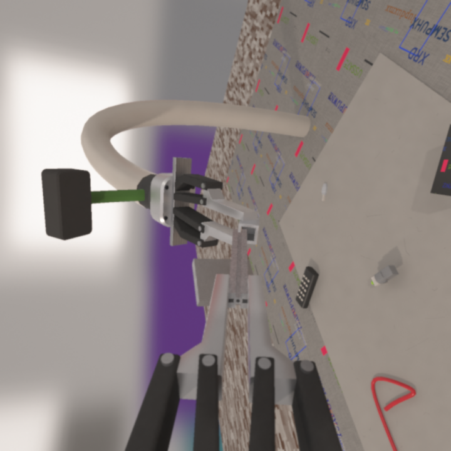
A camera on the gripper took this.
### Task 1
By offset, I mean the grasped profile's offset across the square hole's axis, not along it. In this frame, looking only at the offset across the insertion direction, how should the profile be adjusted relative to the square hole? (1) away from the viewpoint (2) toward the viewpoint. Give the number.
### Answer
1

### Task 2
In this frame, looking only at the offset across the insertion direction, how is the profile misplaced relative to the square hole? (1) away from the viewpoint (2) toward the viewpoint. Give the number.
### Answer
2

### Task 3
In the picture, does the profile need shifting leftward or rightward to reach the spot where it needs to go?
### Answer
It needs shifting rightward.

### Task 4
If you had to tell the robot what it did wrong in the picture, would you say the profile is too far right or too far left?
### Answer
I'd say it's too far left.

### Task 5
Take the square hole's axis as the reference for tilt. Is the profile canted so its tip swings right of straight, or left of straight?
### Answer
Left

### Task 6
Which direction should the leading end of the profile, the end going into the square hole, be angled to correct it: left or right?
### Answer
right

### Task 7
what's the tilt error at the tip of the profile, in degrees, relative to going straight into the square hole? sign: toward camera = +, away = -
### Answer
+12.3°

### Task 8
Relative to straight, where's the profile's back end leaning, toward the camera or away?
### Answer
It's leaning away from the camera.

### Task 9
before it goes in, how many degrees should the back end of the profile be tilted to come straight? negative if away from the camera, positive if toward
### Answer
+12.3°
